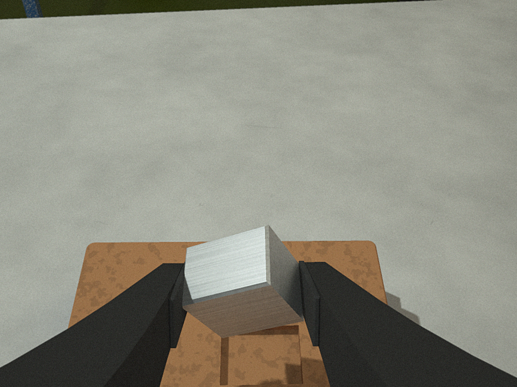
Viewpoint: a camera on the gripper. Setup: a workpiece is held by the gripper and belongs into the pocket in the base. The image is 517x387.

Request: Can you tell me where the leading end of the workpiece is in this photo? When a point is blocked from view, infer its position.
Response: (262, 301)
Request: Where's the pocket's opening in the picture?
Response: (260, 354)
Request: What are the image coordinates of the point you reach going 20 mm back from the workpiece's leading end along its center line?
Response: (227, 267)
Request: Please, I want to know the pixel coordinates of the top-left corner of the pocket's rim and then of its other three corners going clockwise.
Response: (221, 326), (298, 325), (303, 384), (219, 385)
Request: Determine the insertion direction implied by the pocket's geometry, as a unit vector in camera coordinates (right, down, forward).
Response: [-0.02, 0.61, 0.79]
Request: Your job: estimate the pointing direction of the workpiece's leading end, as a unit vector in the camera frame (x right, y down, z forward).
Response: [0.42, 0.58, 0.70]
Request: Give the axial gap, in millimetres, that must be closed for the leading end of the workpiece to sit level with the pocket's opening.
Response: 30 mm
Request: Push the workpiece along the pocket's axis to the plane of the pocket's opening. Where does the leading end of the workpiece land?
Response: (259, 341)
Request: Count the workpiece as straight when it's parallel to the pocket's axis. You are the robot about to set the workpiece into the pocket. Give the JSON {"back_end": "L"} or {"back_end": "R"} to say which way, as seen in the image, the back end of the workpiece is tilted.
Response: {"back_end": "L"}
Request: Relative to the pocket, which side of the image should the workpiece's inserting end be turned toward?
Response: Left
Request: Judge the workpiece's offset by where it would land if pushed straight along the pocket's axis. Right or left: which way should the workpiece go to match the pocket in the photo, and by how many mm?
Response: Right, 1 mm
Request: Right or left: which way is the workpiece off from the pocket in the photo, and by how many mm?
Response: Left, 1 mm
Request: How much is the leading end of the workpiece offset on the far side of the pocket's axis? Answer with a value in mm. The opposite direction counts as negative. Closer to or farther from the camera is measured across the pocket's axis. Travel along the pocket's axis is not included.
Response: 4
